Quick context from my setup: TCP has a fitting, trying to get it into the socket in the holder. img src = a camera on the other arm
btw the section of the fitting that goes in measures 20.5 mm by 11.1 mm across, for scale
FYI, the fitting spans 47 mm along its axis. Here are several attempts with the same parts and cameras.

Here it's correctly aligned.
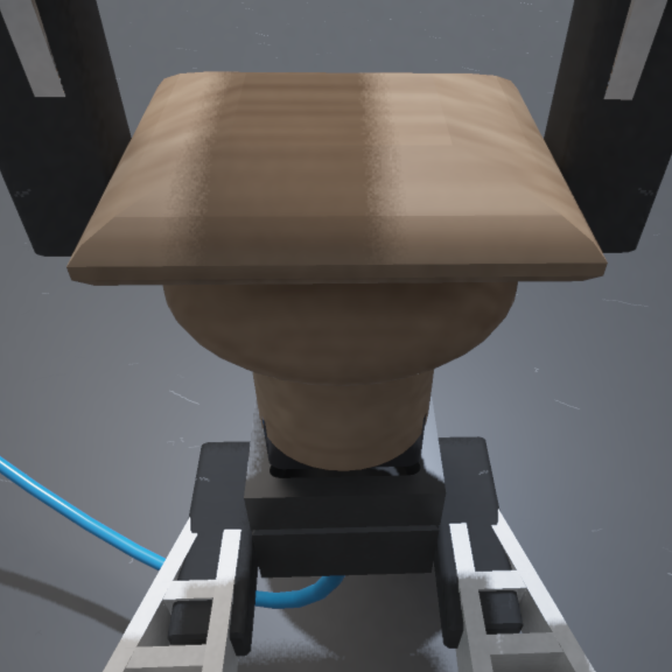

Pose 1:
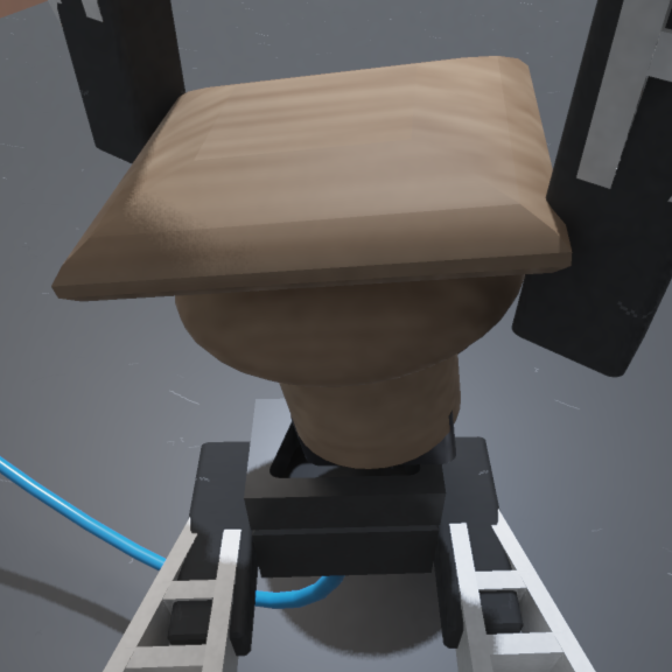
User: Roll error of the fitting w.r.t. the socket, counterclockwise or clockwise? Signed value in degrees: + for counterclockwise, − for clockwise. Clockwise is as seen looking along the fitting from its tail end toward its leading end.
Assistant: -7.2
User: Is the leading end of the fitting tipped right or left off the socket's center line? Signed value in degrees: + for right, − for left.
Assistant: 9.5
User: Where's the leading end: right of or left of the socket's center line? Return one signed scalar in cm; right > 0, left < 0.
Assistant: 0.53
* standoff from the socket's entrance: 0.18 cm

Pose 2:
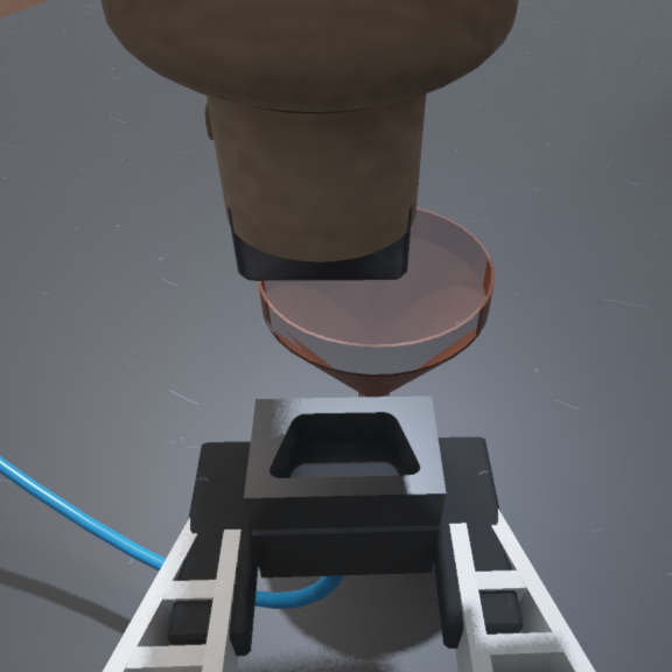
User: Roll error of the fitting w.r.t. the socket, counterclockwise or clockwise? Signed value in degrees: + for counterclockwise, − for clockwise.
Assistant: -0.3
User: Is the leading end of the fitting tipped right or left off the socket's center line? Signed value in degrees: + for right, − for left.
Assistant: 0.1
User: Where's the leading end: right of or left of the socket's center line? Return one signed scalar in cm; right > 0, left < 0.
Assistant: -0.21
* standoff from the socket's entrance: 2.49 cm

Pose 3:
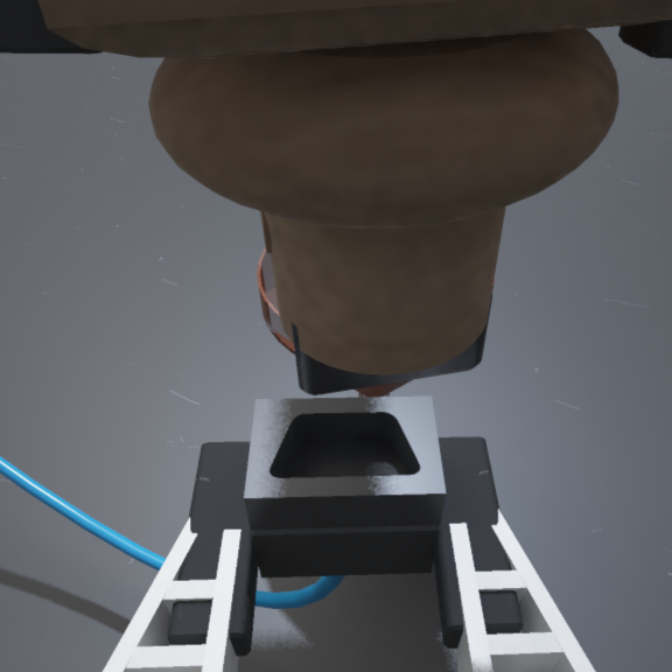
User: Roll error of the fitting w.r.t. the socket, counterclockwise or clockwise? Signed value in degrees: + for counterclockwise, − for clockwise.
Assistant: 9.9
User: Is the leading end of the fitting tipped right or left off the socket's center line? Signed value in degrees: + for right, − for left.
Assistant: 1.4
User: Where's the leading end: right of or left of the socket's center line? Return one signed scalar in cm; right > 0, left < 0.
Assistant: 0.47
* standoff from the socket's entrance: 2.15 cm

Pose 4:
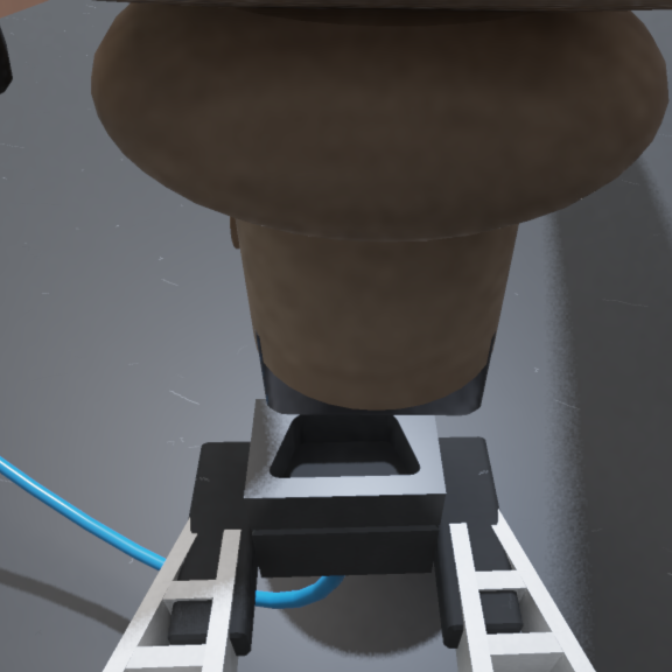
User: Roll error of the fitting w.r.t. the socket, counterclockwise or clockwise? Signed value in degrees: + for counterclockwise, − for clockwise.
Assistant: -2.3
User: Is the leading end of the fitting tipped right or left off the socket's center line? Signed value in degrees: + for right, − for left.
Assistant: 0.5
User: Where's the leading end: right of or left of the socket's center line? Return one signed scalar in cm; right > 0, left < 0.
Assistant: 0.34
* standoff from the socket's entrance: 2.58 cm

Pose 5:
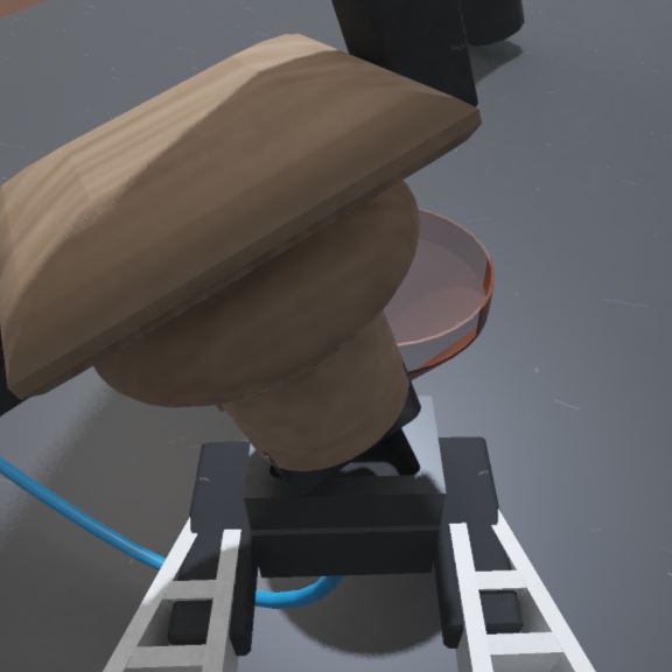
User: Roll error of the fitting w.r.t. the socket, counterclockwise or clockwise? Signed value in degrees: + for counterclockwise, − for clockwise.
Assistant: 27.3
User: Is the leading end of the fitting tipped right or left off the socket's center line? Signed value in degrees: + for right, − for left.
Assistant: 18.5
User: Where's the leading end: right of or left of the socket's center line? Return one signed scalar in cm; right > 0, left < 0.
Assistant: 0.00
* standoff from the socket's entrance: 0.30 cm
